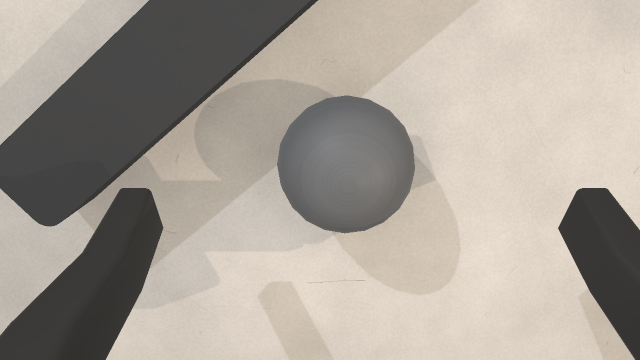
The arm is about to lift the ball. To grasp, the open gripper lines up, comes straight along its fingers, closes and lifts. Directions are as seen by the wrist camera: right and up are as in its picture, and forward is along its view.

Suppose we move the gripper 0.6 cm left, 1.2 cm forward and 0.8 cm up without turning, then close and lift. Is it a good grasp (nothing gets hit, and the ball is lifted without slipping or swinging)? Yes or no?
Yes

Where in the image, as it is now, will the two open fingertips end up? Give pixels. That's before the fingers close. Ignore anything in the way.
(152, 178) and (524, 178)
